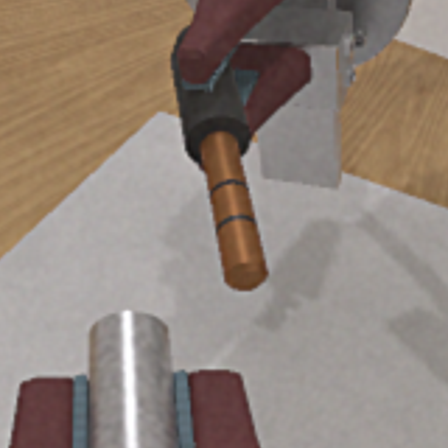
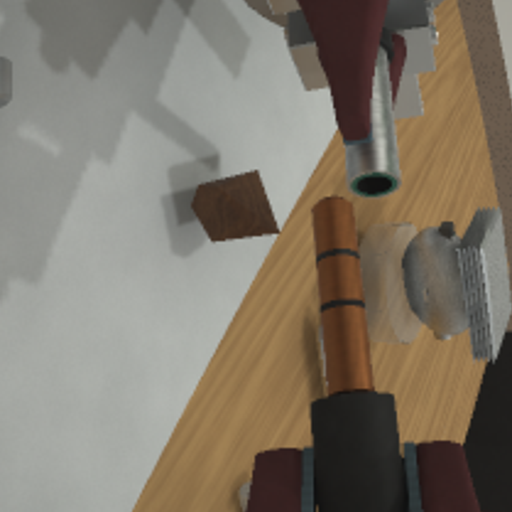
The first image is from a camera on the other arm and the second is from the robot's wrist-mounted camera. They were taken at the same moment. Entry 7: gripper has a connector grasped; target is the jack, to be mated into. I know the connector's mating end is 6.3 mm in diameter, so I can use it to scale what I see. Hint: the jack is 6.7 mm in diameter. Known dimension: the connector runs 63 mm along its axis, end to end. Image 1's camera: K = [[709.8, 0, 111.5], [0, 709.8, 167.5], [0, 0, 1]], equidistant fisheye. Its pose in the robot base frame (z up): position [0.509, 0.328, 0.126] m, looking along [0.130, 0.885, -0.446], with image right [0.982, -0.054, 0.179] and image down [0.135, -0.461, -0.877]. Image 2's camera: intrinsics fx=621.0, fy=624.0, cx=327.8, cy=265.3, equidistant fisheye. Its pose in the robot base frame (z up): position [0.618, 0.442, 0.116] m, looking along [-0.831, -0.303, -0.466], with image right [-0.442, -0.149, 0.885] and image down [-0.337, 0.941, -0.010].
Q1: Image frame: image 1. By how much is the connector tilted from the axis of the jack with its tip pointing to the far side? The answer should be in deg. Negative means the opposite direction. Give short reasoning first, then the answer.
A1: Tip at [247, 281]
30 mm back along its center line: [218, 142]
If it were straight, that would be at [219, 150]
The difference has a component of 7.4 px to the near side
At about 4.64 px/mm, that's 7.4 / 4.64 = 1.6 mm
Its rear end leans asin(1.6 / 30) = 3° that way, so its tip points to the far side
=> 3
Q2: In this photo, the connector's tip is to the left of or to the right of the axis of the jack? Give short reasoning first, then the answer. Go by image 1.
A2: Tip at [247, 281], jack at [128, 337]
Gap along the axis ≈ 12.0 mm
Pushed straight in, it lands at [260, 350]
Its miss has a component of 129.7 px right
Scale that way ≈ 8.03 px/mm
Offset = 129.7 / 8.03 = 16.2 mm
=> right
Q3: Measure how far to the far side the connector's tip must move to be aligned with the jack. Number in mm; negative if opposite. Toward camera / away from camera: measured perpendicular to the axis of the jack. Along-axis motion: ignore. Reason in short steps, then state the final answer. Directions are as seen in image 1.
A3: Image 1: tip at [247, 281], jack at [128, 337]
Image 2: tip at [331, 203], jack at [374, 185]
Let g be the gap along the axis, d the offset away from image 1's camera, and s the offset to the right in image 1
s ≈ 16.2 mm
In image 1 it looks 6.8 mm out along the axis: 0.8 g - 0.6 d + 0.07 s = 6.8
In image 2 it looks -6.6 mm across the axis (right is positive): -1.0 d - 0.01 s = -6.6
Solving: g = 11.9 mm, d = 6.4 mm
=> -6.4
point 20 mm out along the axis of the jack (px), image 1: [124, 224]
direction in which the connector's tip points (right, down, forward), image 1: [0.03, 0.67, -0.74]
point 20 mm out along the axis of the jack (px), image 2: [381, 287]
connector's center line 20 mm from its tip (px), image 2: [344, 330]
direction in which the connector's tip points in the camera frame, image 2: [-0.09, -0.92, 0.39]
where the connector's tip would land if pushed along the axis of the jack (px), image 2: [329, 137]
